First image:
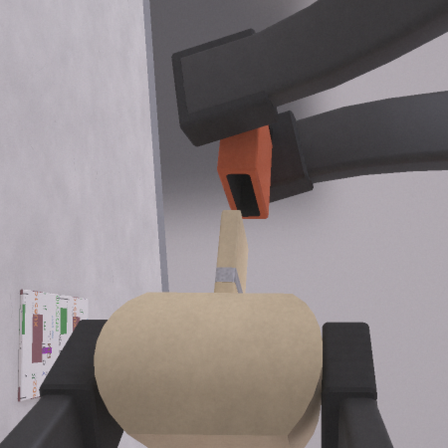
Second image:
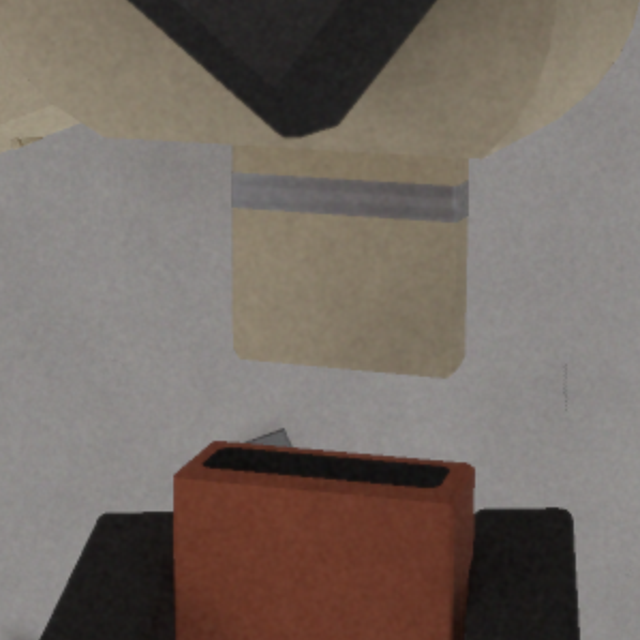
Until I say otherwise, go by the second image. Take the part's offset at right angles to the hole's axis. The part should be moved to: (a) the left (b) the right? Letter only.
a
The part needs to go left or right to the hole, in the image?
Left
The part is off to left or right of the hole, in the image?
Right
